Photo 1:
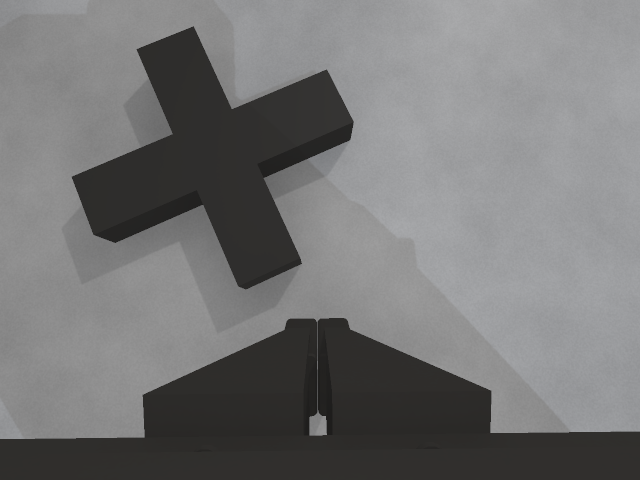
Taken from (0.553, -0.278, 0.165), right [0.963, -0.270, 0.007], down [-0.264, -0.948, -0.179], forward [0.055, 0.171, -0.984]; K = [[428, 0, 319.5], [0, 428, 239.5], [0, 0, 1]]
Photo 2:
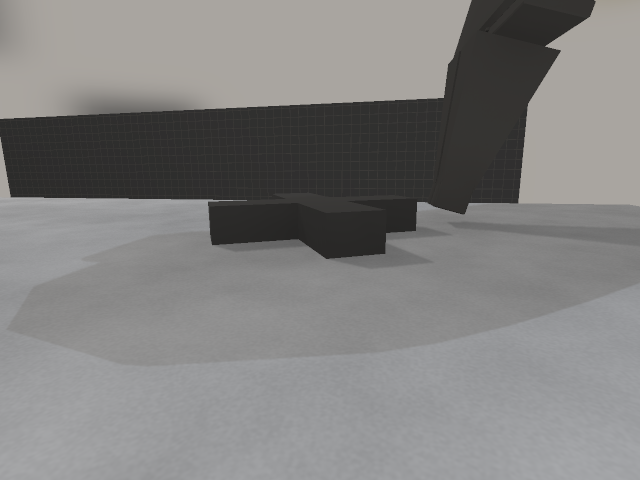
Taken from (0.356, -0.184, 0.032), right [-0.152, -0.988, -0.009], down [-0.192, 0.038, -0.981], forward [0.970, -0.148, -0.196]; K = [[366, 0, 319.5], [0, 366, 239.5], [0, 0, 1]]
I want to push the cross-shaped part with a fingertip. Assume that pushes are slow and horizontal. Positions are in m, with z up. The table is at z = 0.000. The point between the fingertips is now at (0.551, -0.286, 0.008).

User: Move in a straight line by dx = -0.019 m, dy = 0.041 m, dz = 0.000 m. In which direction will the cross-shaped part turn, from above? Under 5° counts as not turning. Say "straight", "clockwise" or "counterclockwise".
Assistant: clockwise
